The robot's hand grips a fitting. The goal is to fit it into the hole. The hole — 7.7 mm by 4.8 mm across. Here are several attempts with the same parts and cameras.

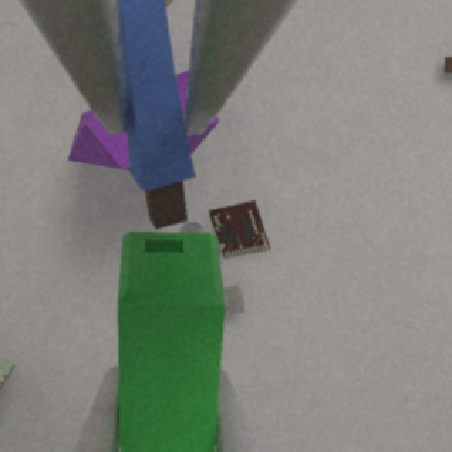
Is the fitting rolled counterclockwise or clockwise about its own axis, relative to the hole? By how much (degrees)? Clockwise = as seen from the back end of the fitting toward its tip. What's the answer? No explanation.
17° counterclockwise
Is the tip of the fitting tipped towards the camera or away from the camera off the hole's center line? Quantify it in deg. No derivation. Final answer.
1° away
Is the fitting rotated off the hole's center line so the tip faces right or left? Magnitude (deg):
8° right
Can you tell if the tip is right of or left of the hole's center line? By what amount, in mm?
1 mm right
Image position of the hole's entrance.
(164, 246)
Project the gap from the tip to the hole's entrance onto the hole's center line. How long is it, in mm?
5 mm

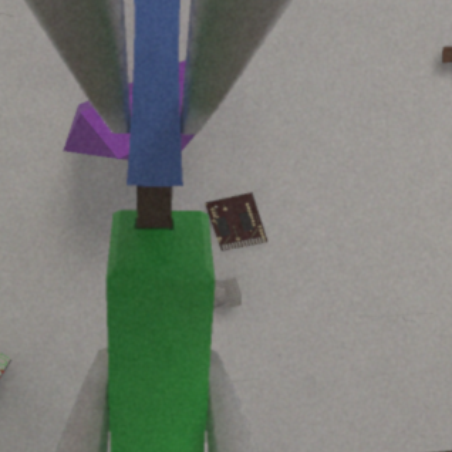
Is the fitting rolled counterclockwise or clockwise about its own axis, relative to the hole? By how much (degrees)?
0°
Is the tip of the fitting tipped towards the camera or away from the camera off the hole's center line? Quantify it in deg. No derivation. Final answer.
0°
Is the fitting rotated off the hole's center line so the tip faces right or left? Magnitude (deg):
0°
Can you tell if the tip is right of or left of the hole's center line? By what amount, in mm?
0 mm
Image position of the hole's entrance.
(154, 223)
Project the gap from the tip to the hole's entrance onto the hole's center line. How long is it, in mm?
0 mm

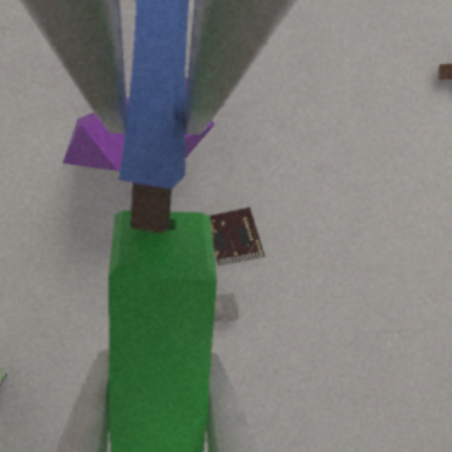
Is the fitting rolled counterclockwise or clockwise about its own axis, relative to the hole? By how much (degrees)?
18° clockwise
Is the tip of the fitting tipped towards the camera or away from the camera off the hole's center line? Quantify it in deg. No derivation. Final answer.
5° towards
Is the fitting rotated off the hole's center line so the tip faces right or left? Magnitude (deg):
2° left
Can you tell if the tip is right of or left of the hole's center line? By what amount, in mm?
1 mm left
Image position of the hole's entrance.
(156, 224)
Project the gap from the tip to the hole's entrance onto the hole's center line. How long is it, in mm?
1 mm

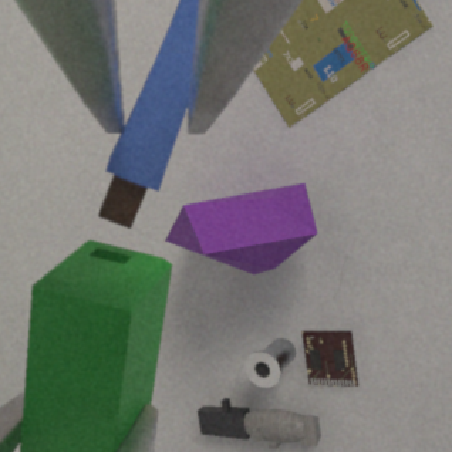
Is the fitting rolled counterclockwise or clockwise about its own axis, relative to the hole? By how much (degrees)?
16° counterclockwise
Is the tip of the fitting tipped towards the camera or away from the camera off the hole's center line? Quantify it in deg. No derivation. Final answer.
5° away
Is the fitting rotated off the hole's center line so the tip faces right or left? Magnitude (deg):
14° left
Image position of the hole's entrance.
(110, 256)
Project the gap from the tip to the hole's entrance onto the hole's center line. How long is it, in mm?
8 mm

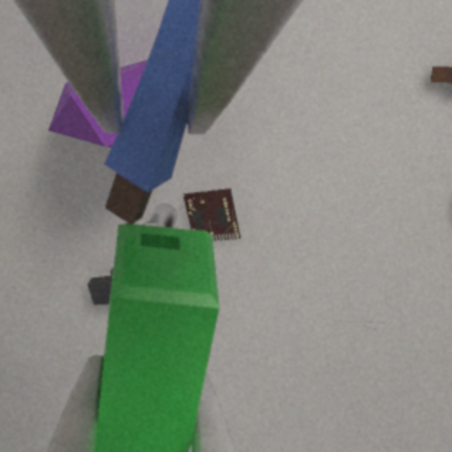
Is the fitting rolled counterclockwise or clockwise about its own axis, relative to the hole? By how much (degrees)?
31° clockwise
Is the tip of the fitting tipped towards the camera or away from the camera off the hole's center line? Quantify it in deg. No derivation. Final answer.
3° away
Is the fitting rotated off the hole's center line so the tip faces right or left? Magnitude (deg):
11° left
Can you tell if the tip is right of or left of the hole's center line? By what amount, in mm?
8 mm left
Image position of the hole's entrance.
(160, 241)
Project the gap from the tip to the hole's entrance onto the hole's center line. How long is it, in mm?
3 mm

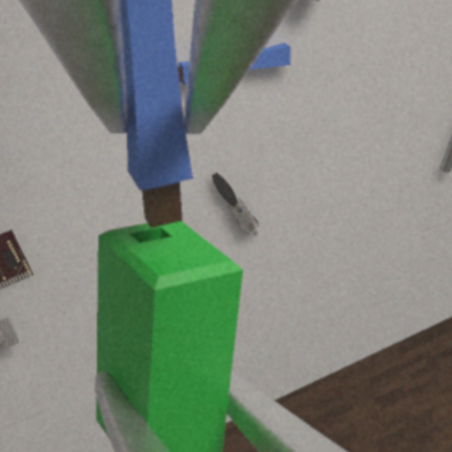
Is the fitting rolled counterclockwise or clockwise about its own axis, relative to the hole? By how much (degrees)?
12° clockwise
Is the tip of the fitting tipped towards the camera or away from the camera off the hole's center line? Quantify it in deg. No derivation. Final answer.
7° away
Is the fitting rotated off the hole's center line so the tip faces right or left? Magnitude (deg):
7° right
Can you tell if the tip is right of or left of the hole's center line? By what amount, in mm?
2 mm right
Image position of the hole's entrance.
(150, 235)
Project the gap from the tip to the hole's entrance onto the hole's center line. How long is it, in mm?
5 mm

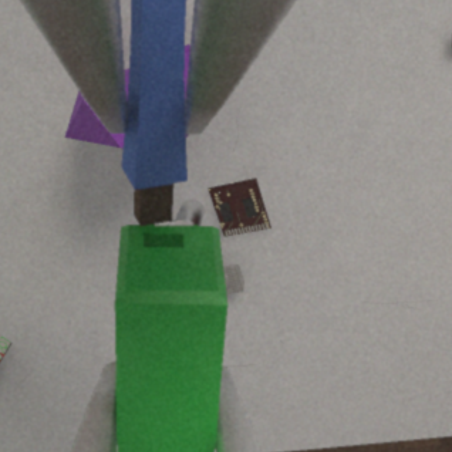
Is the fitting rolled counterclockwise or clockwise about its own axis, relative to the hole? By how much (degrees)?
19° counterclockwise
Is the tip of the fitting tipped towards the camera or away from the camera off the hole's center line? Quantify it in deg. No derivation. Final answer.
2° away
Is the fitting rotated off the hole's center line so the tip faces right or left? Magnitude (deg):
0°
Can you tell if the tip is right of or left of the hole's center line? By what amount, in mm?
2 mm left
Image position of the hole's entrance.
(163, 240)
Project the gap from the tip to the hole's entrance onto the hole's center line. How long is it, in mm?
0 mm

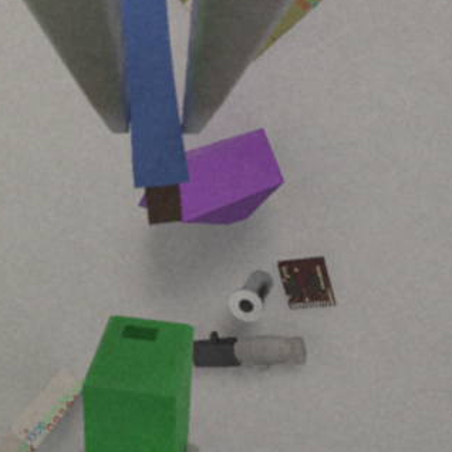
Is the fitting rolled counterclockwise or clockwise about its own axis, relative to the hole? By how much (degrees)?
15° counterclockwise
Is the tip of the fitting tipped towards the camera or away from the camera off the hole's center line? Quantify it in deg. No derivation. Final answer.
6° away
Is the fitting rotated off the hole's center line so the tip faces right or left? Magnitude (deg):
6° right
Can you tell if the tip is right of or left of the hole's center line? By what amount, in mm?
5 mm right
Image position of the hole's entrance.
(140, 333)
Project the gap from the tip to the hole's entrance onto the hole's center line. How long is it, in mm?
29 mm
